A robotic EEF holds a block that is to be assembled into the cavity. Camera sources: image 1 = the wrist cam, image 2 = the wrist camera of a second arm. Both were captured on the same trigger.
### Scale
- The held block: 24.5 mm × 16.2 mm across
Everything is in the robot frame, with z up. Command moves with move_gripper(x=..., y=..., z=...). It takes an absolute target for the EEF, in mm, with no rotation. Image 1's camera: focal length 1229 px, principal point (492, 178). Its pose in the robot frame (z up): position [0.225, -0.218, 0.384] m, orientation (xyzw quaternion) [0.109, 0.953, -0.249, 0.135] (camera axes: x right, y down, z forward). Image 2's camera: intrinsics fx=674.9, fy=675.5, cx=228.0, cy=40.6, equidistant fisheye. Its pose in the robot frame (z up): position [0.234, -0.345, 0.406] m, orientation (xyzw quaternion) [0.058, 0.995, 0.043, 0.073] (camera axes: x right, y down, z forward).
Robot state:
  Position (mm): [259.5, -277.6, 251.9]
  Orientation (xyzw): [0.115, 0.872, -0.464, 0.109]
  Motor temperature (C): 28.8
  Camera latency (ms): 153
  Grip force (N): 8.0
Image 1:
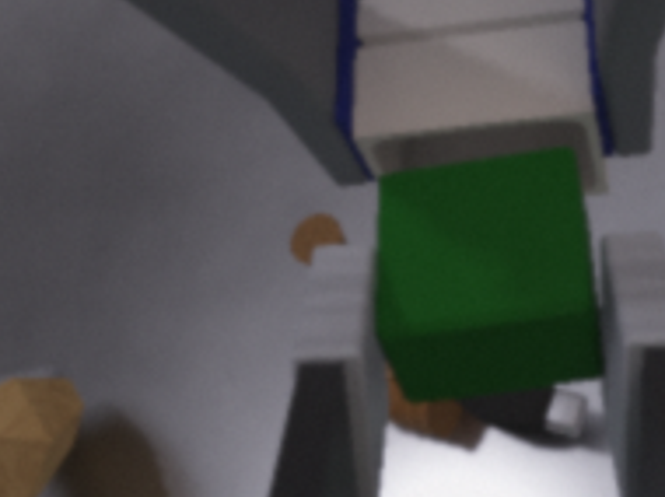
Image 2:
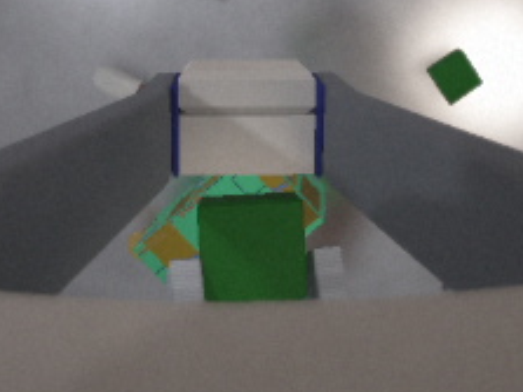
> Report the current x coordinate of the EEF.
259.5
